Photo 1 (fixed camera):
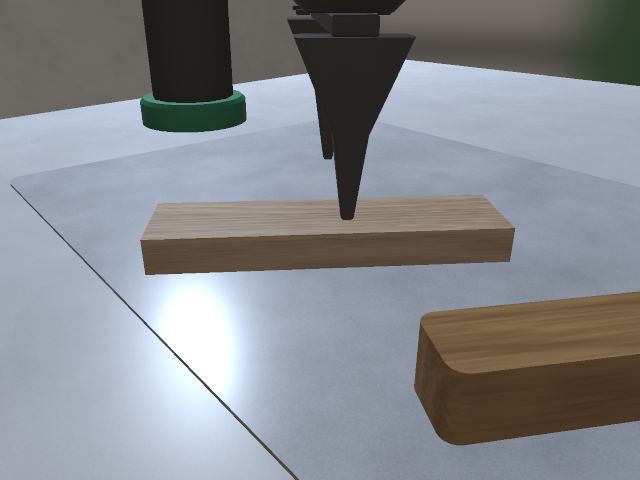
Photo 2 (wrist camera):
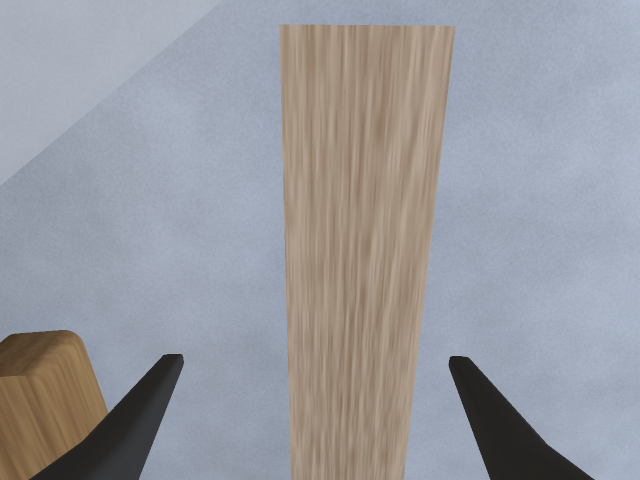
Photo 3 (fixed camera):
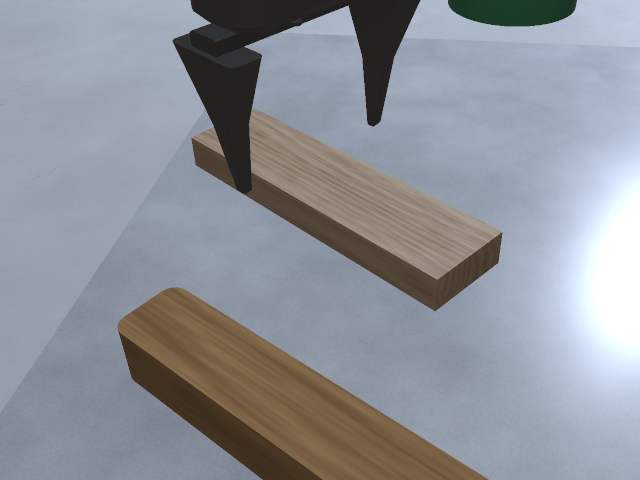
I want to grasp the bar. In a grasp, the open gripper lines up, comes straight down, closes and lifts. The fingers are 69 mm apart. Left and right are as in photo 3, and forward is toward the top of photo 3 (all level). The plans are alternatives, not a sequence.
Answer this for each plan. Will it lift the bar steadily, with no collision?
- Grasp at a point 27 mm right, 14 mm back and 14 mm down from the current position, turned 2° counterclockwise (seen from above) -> No
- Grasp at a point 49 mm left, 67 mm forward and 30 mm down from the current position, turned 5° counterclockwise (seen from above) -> No
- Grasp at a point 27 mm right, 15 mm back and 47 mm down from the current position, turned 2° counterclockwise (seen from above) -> No
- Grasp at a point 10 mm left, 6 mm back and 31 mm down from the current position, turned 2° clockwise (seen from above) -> No
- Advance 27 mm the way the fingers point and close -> Yes
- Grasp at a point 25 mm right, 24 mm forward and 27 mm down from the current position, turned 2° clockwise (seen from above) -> No
